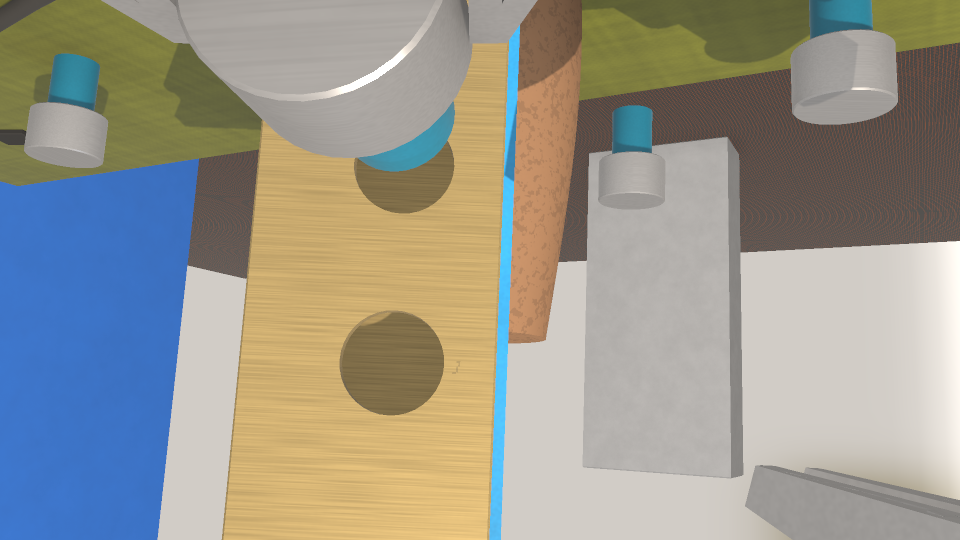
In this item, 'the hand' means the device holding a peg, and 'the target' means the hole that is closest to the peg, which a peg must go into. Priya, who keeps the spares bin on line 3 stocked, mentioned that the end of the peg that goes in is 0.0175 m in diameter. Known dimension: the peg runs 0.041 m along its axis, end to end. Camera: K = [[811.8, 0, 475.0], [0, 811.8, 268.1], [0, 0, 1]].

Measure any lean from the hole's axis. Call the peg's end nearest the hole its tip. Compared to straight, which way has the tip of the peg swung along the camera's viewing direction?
Toward the camera

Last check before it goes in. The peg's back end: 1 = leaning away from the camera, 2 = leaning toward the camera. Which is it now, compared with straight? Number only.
1

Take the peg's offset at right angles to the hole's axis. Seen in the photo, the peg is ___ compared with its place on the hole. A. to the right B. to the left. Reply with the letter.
A

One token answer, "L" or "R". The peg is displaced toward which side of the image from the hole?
R

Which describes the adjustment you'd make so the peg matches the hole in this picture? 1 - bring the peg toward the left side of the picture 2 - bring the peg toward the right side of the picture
1

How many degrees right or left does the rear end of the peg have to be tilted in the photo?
7° right.

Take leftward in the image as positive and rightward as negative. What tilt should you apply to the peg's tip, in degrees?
7°

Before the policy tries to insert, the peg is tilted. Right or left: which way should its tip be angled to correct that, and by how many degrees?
Left, 7 degrees
